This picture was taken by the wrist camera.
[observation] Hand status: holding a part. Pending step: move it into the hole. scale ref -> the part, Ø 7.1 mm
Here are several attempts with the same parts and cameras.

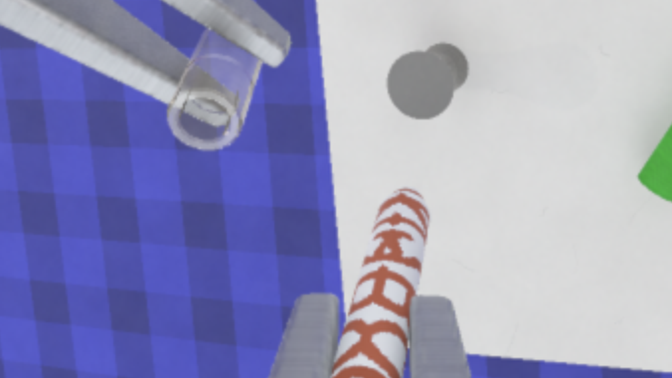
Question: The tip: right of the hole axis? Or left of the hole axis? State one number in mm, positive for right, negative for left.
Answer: +30.8
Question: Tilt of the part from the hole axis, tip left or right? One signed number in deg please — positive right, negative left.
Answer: +8.9
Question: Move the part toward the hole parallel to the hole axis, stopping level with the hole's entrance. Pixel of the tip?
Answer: (407, 150)

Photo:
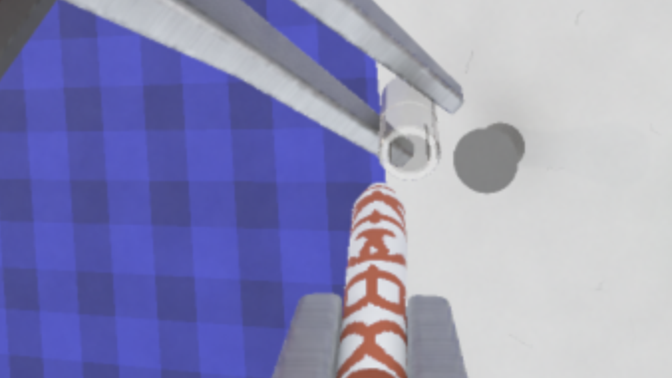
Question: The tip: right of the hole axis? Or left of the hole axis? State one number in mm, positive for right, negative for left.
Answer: -4.5
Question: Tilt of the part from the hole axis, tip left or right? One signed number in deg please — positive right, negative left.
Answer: +0.1
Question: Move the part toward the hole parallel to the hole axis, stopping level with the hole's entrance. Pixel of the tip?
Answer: (384, 104)

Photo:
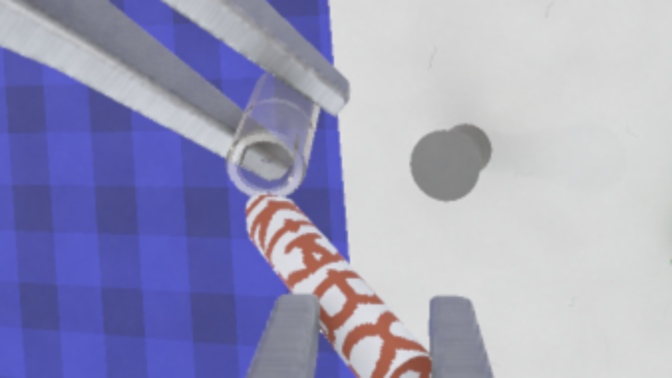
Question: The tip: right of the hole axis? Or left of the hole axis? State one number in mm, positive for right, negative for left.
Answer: +0.8
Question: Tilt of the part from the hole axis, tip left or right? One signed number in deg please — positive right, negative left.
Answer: -32.0
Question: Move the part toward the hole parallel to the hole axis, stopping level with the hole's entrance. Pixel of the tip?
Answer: (266, 183)

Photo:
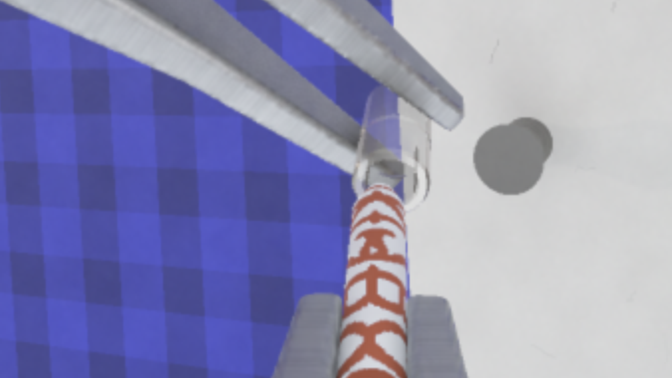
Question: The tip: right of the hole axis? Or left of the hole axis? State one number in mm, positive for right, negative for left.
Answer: -1.3
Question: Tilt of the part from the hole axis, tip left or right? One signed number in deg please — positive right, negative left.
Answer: -2.6
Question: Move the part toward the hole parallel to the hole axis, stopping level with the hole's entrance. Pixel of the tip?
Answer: (381, 183)

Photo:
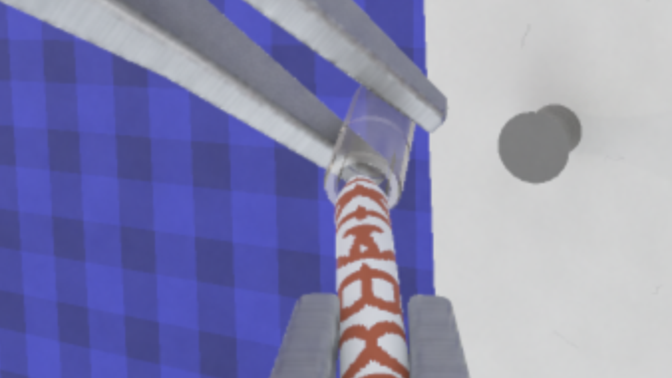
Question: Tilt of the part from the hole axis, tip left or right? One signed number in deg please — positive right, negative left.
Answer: -11.6
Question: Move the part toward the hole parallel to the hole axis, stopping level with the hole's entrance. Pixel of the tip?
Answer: (362, 179)

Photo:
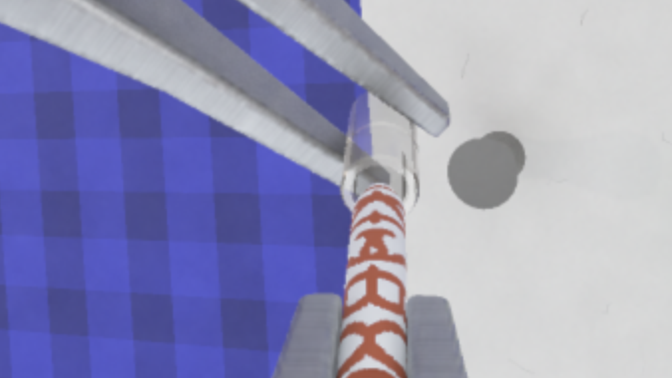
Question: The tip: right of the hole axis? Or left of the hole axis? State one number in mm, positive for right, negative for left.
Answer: 0.0
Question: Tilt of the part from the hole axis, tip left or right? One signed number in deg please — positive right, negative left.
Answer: 0.0
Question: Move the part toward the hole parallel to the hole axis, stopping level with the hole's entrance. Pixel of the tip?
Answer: (380, 190)

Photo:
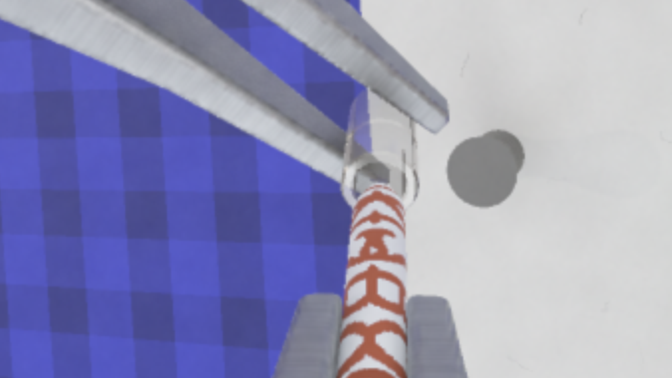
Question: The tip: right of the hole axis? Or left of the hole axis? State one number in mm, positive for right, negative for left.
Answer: +0.1
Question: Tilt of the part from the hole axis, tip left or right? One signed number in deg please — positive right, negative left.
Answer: 0.0
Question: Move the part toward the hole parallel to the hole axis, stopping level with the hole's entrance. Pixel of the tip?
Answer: (380, 186)
